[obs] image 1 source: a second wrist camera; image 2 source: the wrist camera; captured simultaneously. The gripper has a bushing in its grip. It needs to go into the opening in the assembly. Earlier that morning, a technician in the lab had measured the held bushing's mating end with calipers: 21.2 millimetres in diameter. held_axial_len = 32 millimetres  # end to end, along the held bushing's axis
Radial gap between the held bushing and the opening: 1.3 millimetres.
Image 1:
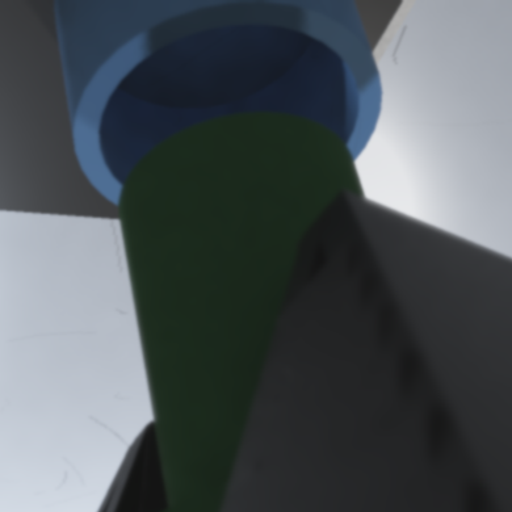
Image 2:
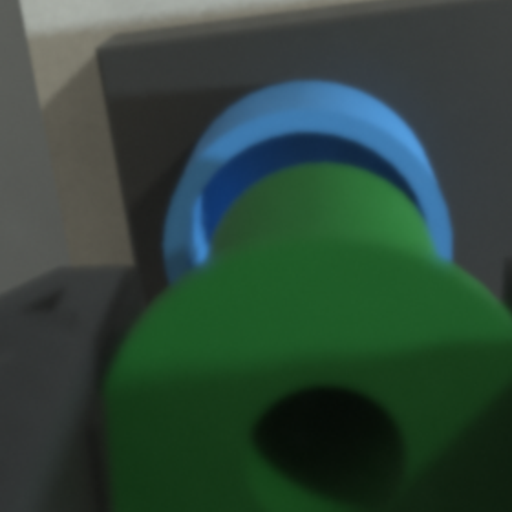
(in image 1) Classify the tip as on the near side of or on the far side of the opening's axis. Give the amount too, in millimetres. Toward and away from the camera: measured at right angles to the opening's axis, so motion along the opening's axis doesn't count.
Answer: 1.0 mm to the far side
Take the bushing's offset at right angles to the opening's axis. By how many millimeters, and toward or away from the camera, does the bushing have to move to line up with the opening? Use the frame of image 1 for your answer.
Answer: 1.0 mm toward the camera.
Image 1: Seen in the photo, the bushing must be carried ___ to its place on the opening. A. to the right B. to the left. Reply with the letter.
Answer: A
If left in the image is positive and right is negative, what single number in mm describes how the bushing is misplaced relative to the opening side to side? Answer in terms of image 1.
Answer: +0.8 mm
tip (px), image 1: (239, 198)
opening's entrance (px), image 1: (231, 130)
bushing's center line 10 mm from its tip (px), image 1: (262, 293)
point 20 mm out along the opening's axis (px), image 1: (278, 318)
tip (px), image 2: (321, 275)
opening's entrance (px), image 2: (308, 250)
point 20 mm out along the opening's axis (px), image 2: (306, 333)
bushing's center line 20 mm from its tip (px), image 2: (323, 371)
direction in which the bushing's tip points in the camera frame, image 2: [-0.01, -0.22, 0.98]
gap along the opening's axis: 6.8 mm
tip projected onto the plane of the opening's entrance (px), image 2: (321, 250)
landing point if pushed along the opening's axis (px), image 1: (224, 140)
